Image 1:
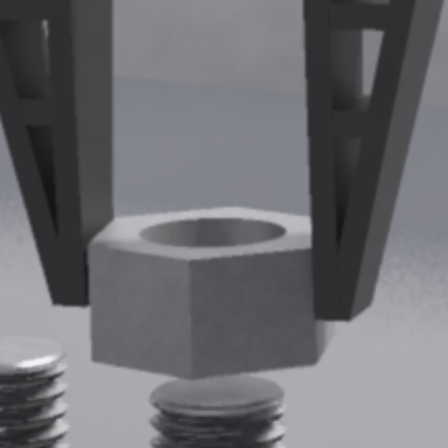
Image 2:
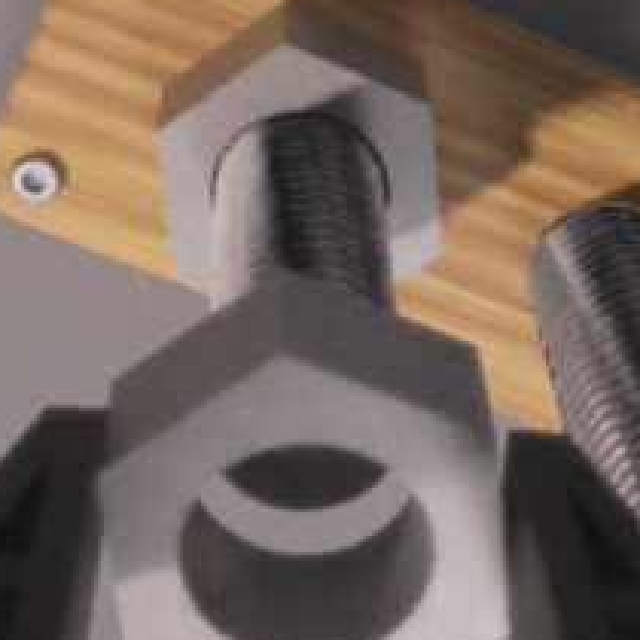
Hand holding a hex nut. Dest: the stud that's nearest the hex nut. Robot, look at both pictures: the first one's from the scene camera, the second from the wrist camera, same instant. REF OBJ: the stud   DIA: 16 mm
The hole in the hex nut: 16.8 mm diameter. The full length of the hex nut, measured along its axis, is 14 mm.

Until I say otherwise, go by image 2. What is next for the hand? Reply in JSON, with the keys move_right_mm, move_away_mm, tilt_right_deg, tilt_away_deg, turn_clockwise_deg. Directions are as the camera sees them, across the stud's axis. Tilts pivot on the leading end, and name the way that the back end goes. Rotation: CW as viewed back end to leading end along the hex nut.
{"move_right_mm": 0.0, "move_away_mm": 0.4, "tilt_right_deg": 0, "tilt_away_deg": 0, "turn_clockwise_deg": 0}
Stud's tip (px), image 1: [217, 389]
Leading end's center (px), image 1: [215, 348]
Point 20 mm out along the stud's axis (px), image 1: [214, 218]
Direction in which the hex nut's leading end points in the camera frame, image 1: [0.01, 0.99, 0.16]
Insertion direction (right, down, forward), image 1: [0.01, 0.99, 0.16]
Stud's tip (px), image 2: [303, 425]
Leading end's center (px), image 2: [304, 453]
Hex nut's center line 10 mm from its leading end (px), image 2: [305, 527]
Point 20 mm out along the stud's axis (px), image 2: [306, 573]
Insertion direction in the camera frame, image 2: [0.01, -0.45, 0.89]
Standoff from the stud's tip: 5 mm
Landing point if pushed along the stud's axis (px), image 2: [304, 421]
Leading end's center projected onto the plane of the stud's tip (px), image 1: [216, 390]
